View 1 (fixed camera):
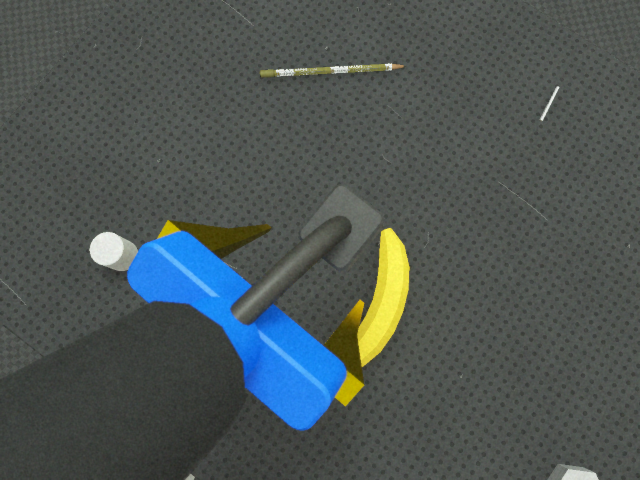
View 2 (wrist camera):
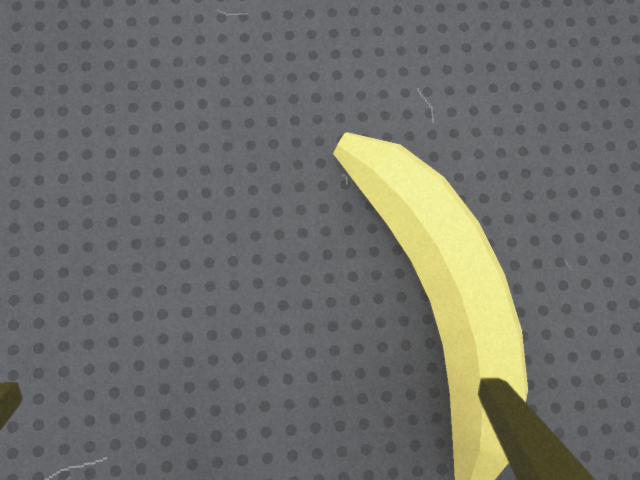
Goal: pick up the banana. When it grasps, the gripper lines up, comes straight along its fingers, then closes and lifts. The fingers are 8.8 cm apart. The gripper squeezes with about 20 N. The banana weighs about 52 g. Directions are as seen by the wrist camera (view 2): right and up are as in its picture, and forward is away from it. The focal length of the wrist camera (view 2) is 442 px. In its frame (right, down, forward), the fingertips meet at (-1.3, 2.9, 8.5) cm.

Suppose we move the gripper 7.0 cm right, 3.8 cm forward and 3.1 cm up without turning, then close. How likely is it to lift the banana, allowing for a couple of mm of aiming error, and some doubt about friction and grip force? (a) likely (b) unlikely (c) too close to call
b
